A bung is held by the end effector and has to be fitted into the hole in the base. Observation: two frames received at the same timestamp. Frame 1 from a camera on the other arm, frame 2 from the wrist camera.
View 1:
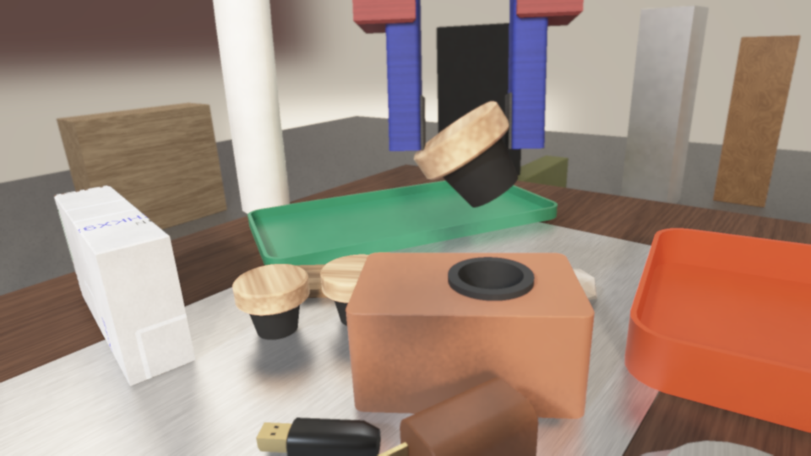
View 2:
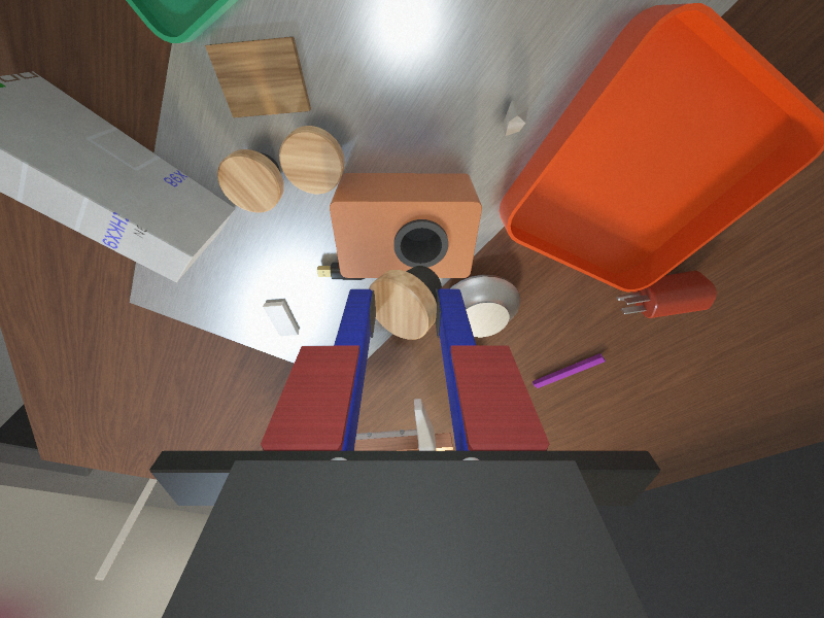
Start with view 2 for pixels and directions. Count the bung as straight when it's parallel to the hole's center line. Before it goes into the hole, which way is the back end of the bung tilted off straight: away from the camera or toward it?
The back end is tilted 6° toward the camera.
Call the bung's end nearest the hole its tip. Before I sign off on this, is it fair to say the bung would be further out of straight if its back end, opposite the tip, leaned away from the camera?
No
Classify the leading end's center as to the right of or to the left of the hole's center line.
Right
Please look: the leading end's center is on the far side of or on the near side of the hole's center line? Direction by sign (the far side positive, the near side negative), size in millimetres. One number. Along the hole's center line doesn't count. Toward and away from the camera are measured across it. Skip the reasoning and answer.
0.8
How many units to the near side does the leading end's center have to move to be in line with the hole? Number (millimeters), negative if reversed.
0.8
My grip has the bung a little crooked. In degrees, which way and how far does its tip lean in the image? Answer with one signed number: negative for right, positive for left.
-33°
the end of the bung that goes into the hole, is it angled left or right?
right
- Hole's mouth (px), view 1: (490, 274)
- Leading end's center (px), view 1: (494, 191)
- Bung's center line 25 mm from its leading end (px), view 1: (459, 138)
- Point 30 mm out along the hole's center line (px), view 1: (491, 206)
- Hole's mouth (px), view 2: (421, 246)
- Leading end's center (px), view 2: (424, 282)
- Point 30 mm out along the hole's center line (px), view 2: (423, 274)
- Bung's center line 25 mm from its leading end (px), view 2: (400, 306)
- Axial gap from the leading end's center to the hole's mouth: 36.4 mm
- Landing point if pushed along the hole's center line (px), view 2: (422, 247)
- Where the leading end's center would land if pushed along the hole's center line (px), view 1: (492, 274)
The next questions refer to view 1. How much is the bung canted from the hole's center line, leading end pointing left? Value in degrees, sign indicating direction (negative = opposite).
-33
